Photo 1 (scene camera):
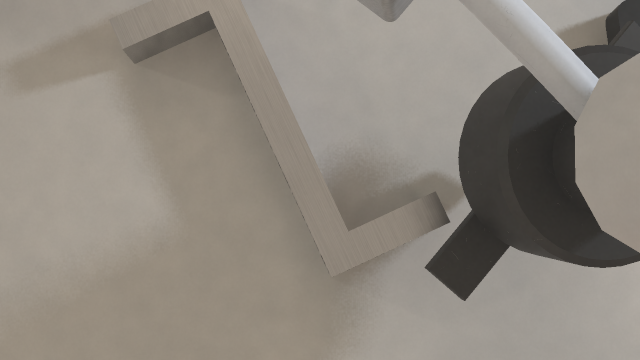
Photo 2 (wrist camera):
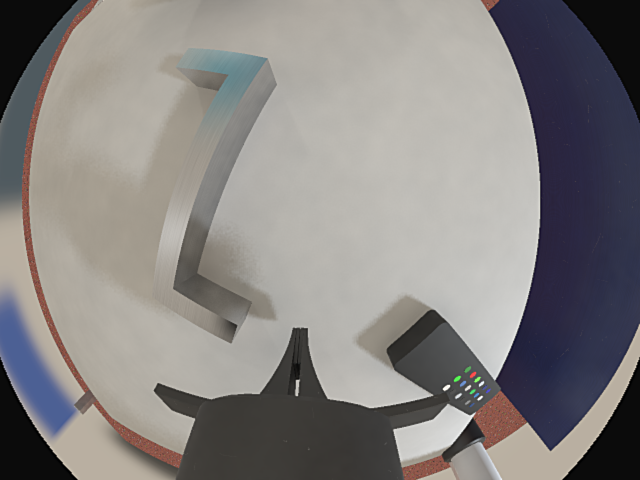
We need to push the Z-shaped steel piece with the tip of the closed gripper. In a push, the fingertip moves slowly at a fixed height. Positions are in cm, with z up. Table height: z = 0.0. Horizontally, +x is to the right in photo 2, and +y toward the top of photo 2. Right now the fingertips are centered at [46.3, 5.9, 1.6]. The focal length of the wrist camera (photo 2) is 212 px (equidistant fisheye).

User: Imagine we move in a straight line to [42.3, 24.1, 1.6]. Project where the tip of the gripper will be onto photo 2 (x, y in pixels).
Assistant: [238, 47]

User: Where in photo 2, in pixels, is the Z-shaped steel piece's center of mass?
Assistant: [202, 183]

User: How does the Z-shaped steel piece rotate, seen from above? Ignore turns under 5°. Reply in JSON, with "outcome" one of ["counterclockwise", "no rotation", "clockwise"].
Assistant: {"outcome": "counterclockwise"}

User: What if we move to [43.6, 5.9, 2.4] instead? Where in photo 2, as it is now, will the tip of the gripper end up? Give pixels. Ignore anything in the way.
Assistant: [255, 342]

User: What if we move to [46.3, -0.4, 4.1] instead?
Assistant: [303, 423]

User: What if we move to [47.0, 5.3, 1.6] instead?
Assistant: [313, 344]

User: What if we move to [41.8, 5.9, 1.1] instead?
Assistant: [234, 328]

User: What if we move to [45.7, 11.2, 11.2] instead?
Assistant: [191, 430]
